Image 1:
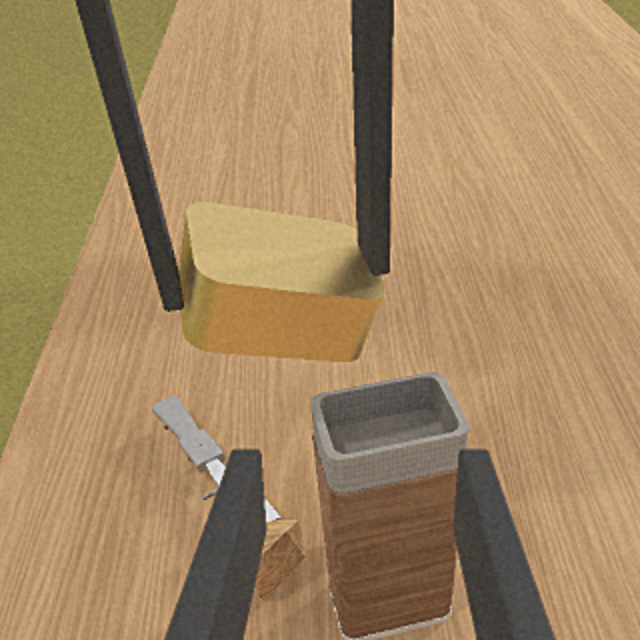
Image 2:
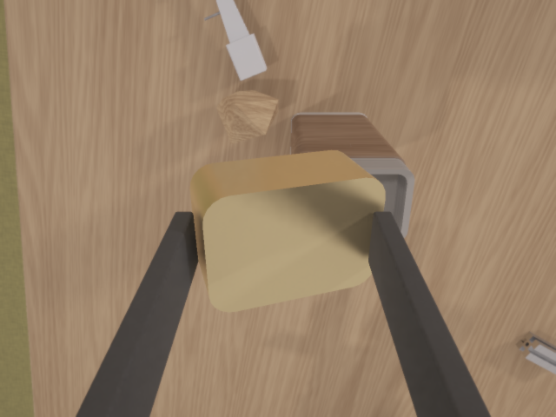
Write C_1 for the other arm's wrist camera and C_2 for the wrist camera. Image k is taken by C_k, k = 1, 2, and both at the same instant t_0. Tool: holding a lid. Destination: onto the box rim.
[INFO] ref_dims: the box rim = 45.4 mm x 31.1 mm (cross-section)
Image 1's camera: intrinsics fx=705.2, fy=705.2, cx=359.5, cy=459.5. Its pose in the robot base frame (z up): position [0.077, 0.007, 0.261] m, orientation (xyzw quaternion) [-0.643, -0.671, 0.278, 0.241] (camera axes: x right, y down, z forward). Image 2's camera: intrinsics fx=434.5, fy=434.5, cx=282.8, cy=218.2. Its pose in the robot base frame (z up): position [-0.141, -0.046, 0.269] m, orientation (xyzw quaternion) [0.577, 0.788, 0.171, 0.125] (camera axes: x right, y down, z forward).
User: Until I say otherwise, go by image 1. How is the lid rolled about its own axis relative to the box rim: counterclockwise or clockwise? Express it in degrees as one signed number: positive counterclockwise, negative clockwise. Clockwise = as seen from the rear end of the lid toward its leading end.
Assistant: 0
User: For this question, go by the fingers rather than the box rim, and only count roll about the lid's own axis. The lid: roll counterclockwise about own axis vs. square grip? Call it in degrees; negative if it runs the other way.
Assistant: -1
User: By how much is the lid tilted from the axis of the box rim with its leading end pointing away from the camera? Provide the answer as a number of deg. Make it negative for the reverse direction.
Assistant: 2
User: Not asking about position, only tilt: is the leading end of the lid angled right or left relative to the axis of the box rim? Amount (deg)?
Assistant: 19° left
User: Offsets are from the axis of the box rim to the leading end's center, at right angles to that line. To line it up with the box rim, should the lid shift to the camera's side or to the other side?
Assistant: the camera's side
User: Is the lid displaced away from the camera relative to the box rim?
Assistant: Yes
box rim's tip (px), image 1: (388, 413)
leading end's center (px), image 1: (269, 316)
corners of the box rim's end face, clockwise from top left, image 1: (307, 395), (440, 369), (473, 432), (328, 462)
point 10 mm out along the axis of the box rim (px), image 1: (387, 389)
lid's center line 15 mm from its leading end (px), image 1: (281, 272)
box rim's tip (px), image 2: (354, 206)
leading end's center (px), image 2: (274, 210)
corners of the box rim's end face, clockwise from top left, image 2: (297, 169), (416, 169), (406, 241), (296, 241)
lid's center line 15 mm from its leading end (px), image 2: (289, 234)
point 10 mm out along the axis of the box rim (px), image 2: (358, 217)
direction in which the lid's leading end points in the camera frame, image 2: [-0.32, -0.47, 0.82]
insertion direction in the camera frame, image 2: [0.00, -0.41, 0.91]
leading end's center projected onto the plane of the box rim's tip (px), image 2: (275, 175)
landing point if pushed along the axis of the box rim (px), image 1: (283, 404)
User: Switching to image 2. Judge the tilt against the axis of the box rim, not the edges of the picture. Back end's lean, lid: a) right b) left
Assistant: a
